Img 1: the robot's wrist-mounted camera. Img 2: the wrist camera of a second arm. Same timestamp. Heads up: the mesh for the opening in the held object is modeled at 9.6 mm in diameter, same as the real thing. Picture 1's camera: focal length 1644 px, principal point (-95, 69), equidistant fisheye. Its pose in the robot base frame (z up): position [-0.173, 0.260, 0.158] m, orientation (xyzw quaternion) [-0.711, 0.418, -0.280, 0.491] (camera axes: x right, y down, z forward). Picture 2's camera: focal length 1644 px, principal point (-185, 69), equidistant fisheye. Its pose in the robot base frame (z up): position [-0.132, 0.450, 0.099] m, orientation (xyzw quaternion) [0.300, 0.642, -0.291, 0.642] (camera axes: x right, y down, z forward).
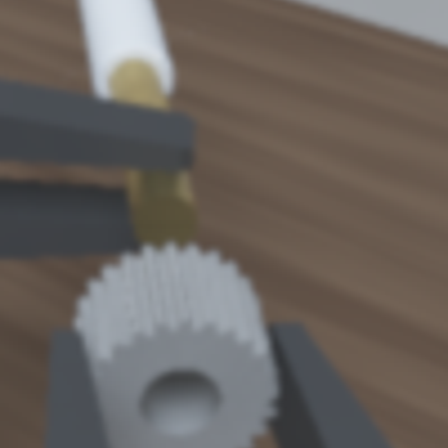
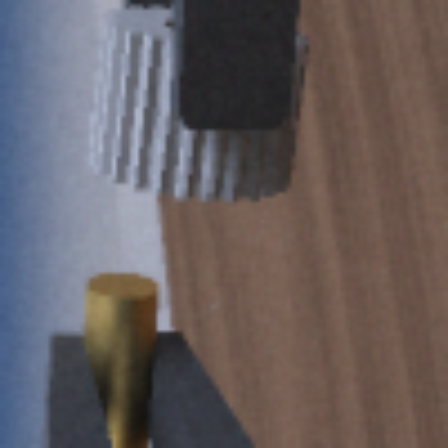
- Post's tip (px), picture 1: (166, 223)
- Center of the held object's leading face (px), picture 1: (167, 322)
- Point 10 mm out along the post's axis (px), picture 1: (174, 260)
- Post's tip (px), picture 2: (122, 285)
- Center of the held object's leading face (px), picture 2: (189, 170)
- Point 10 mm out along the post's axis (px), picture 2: (127, 202)
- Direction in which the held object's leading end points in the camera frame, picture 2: [-0.06, 0.97, 0.23]
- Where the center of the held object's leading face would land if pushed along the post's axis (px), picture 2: (181, 286)
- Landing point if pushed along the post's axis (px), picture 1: (156, 269)
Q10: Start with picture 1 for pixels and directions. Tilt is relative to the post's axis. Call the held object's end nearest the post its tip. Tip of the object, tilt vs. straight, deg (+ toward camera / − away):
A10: 4°
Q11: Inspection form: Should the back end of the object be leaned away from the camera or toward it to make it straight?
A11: The back end should be leaned 4° toward the camera.
